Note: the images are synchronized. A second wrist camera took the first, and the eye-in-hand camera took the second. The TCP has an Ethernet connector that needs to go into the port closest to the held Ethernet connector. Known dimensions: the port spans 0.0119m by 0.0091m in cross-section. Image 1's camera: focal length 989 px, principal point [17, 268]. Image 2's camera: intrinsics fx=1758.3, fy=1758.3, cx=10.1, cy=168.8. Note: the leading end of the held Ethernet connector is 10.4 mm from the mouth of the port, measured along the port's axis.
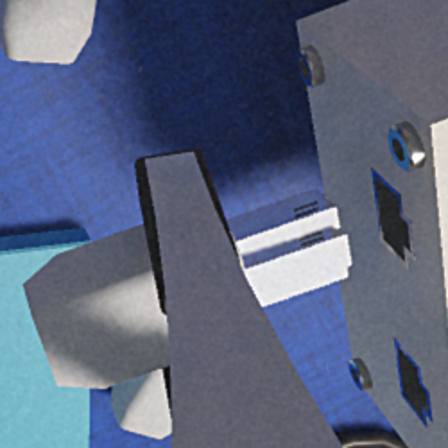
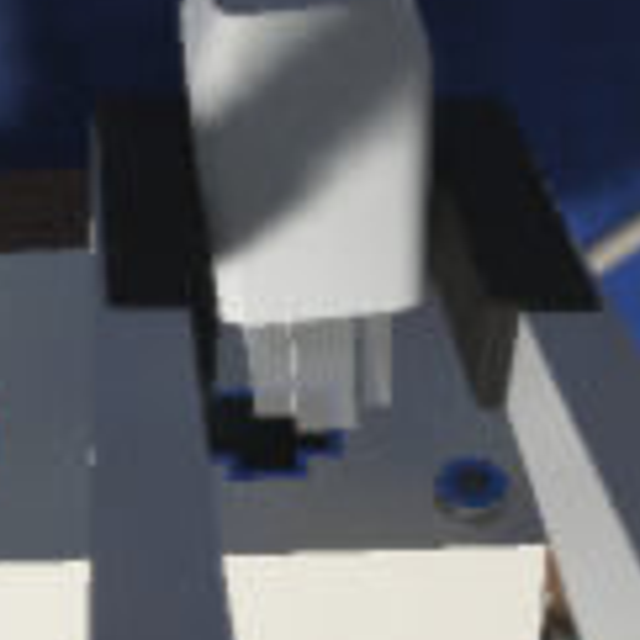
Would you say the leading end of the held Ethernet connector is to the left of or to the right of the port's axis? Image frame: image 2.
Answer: right
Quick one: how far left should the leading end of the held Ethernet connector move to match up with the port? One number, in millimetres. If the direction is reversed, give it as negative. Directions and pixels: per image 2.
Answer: 5
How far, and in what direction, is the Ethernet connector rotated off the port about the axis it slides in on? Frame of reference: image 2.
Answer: 4.2 degrees counterclockwise
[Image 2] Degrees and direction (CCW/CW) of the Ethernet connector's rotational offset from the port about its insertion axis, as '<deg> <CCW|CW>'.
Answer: 4.2 CCW
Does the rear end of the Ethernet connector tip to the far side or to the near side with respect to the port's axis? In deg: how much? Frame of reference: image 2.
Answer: 0.8 degrees to the far side
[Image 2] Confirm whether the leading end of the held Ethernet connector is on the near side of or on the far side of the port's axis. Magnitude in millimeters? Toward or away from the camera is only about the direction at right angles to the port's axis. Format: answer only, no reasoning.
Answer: 5 mm to the near side
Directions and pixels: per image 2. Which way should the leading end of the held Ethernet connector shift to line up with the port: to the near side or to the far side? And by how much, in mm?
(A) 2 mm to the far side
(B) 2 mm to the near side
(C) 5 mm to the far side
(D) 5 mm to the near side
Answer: C
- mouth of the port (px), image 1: [390, 218]
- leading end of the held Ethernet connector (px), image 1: [333, 231]
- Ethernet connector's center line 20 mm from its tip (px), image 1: [199, 278]
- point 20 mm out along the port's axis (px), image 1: [263, 266]
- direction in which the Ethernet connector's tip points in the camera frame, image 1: [0.94, -0.33, -0.03]
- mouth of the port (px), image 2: [266, 423]
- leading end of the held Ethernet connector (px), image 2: [318, 384]
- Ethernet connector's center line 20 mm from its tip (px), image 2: [310, 214]
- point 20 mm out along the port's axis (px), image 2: [251, 272]
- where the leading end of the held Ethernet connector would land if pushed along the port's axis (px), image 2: [323, 460]
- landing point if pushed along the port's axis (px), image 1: [403, 205]
